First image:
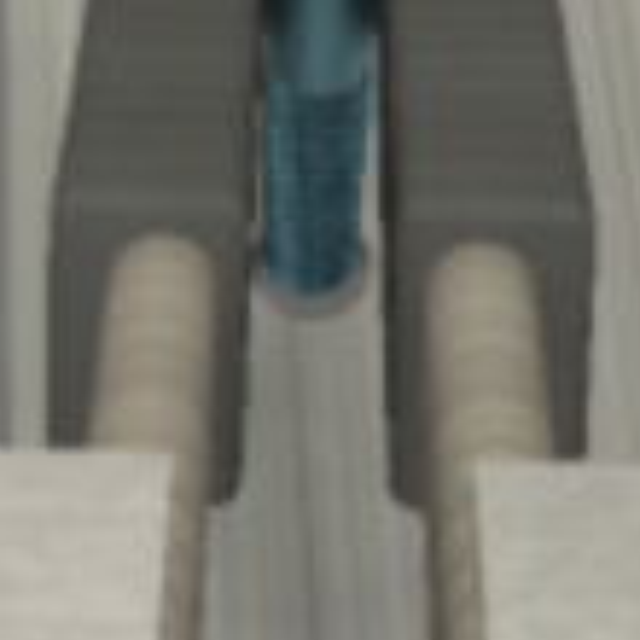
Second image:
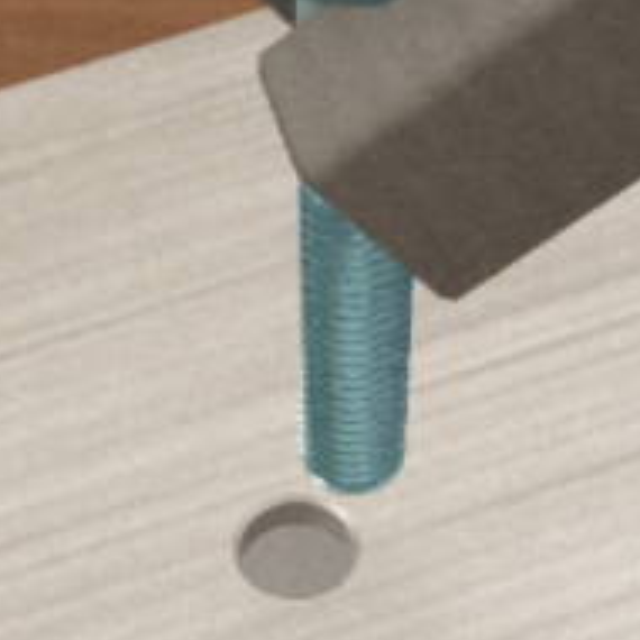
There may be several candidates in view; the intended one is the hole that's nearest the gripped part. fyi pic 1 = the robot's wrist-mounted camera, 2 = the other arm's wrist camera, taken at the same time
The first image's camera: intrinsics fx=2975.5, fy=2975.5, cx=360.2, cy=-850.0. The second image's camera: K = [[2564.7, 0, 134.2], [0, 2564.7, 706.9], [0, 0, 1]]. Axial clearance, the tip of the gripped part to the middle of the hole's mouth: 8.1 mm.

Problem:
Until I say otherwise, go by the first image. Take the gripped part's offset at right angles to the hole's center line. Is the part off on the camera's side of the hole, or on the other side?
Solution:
the camera's side

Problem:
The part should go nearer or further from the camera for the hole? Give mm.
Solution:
Further, 3.2 mm.

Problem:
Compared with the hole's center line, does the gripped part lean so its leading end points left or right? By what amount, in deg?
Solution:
0°

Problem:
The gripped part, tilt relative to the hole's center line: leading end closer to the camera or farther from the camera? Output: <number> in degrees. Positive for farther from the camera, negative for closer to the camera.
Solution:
0
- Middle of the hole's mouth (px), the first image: (312, 261)
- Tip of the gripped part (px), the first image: (309, 250)
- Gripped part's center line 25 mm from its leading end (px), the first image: (318, 30)
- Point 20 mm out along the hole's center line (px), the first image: (319, 97)
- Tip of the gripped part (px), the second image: (352, 455)
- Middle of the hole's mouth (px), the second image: (296, 545)
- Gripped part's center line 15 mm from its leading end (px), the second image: (356, 280)
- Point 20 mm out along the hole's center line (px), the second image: (294, 329)
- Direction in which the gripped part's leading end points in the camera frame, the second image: [0.06, 0.51, 0.86]
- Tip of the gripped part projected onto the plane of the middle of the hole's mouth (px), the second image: (351, 536)
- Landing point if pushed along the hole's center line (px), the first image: (306, 312)

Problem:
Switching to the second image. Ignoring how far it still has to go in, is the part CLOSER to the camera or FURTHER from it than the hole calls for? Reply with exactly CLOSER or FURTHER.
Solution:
FURTHER

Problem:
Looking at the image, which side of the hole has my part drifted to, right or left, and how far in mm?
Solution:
Right, 3.2 mm
